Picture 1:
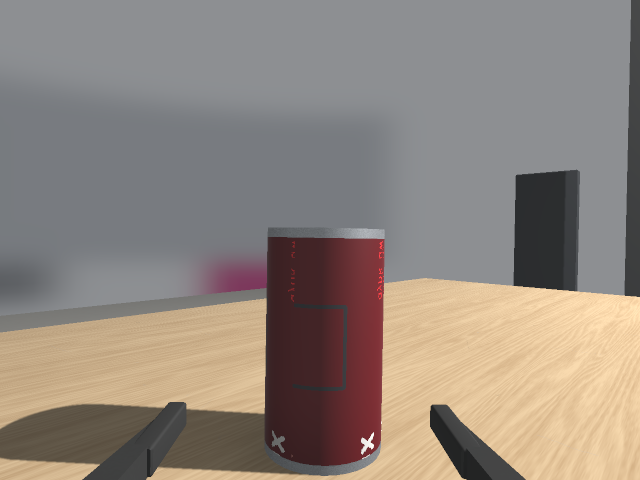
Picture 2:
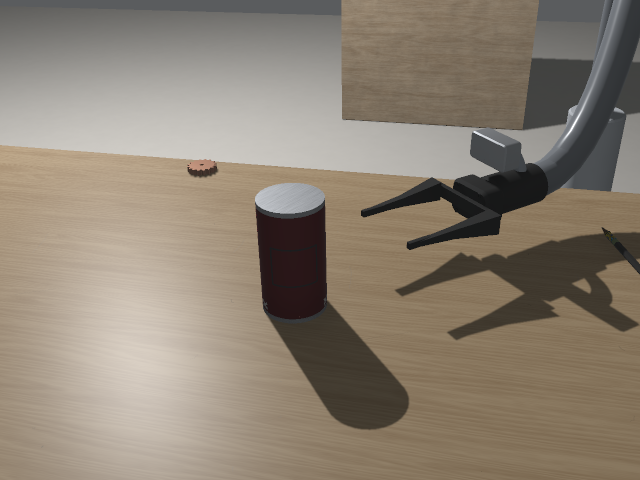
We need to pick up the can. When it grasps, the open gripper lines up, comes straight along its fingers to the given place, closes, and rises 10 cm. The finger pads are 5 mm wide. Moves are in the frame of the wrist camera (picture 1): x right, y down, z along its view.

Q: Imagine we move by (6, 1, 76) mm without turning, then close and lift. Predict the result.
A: It slips out as the fingers close.
